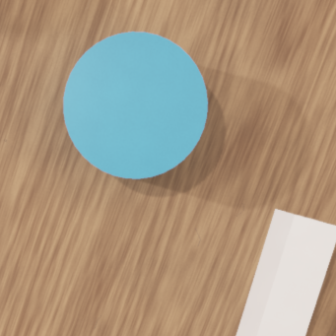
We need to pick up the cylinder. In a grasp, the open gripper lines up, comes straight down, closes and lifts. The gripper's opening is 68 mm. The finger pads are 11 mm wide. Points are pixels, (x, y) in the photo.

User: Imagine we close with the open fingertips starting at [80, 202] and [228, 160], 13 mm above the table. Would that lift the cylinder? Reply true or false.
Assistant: false
